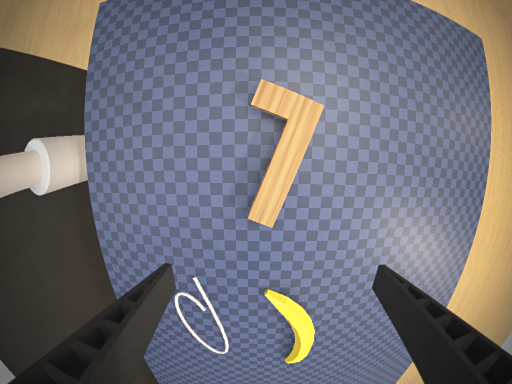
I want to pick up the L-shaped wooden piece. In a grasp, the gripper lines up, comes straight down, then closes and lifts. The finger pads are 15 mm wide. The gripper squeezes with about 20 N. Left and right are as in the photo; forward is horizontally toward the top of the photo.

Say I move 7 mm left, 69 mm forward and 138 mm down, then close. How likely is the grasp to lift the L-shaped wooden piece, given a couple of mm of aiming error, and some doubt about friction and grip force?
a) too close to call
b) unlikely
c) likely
c

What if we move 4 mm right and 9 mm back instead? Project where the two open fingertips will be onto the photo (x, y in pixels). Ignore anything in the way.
(184, 291) and (377, 289)

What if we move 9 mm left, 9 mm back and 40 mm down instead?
(183, 252) and (336, 256)
